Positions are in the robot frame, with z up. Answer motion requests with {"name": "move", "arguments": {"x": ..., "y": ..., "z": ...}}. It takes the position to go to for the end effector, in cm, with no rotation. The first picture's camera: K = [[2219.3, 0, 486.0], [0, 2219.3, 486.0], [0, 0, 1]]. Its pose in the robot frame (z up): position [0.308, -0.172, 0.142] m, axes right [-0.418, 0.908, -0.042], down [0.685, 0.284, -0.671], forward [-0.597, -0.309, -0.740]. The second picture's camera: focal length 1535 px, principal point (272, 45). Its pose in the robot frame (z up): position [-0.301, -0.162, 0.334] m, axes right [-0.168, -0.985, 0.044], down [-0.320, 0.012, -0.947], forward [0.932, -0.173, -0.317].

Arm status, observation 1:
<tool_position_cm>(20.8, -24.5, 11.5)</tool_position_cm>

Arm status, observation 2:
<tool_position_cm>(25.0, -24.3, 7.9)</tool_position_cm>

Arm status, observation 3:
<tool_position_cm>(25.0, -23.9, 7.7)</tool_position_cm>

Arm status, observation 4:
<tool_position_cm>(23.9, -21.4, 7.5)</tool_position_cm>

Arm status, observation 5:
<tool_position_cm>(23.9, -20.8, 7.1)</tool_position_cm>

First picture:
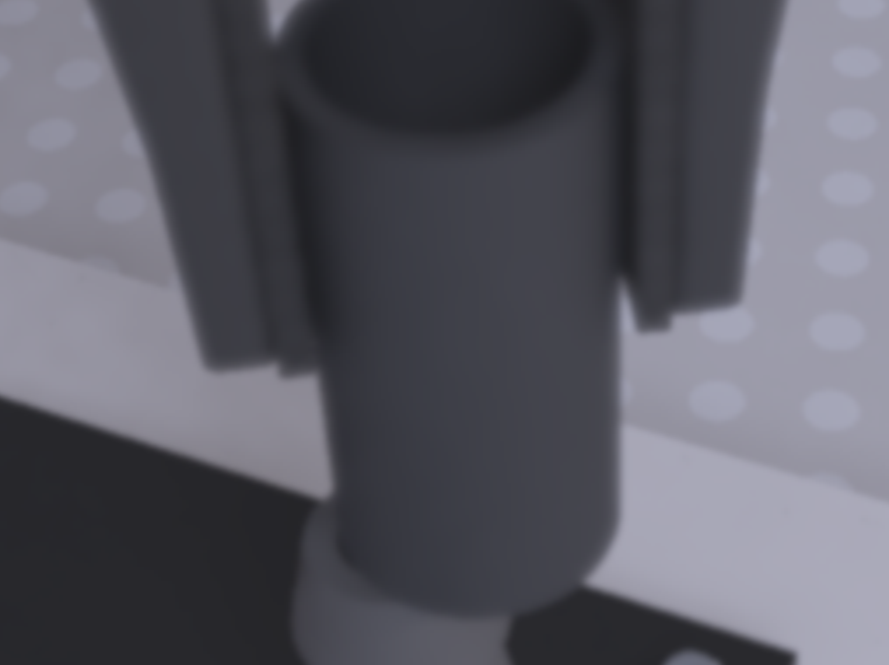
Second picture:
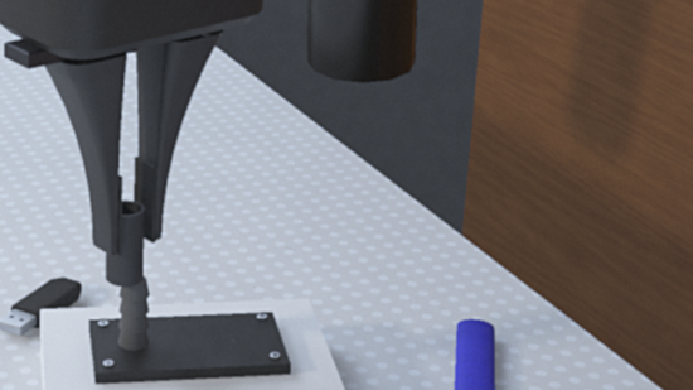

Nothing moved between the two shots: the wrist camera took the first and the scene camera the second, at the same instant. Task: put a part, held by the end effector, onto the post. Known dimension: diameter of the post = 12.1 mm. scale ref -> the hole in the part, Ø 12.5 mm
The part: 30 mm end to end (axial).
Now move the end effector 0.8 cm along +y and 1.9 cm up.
{"name": "move", "arguments": {"x": 23.9, "y": -20.0, "z": 9.0}}
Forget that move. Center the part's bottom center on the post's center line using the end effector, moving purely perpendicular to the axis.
{"name": "move", "arguments": {"x": 24.1, "y": -21.2, "z": 7.1}}
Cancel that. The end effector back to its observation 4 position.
{"name": "move", "arguments": {"x": 23.9, "y": -21.4, "z": 7.5}}
